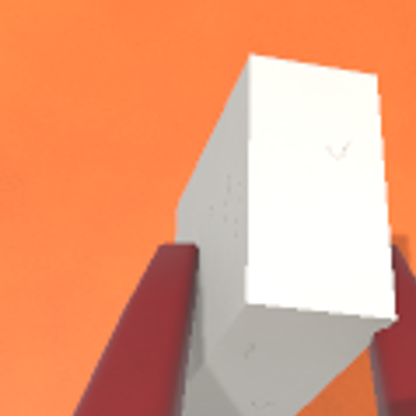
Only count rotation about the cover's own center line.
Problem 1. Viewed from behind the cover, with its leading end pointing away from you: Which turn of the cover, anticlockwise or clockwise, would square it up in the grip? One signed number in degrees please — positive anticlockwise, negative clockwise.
16
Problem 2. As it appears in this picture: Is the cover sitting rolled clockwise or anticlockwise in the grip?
Clockwise
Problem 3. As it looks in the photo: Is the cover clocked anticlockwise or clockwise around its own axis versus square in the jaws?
Clockwise
